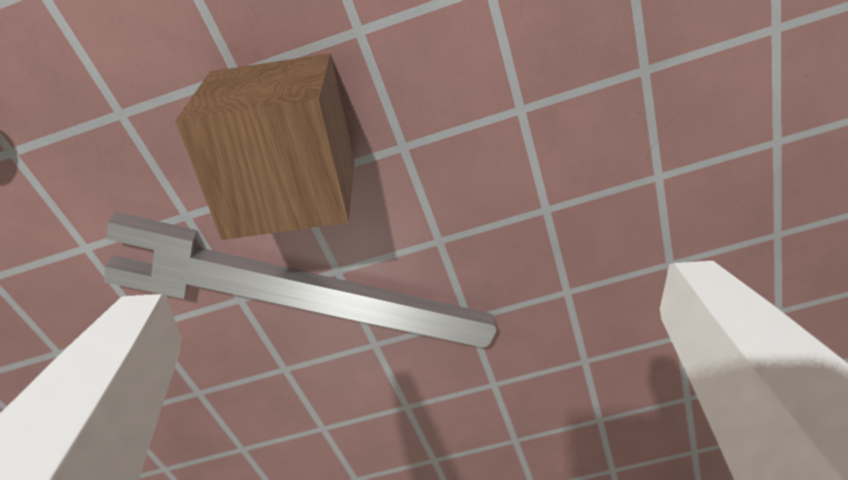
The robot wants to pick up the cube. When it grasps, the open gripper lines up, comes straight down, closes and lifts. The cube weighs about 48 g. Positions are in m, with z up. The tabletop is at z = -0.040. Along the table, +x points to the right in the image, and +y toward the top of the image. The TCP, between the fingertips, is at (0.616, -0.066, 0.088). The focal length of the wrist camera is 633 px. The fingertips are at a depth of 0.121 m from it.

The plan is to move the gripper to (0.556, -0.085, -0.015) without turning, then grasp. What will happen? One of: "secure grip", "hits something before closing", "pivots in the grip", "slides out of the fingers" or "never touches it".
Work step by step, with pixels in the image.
Open fingertips: (93, 164) and (370, 148)
Their height above the table: 0.025 m
Way in: clear.
The fingers overlap it by 0.019 m from their tips.
Width at the pads: 0.043 m
Once gripped, the pads press on it head-on.
Weight: about 48 g
Center of mass: (277, 144), 0.002 m horizontally from the middle of where it's gripped
The pads can hold that.
Answer: secure grip
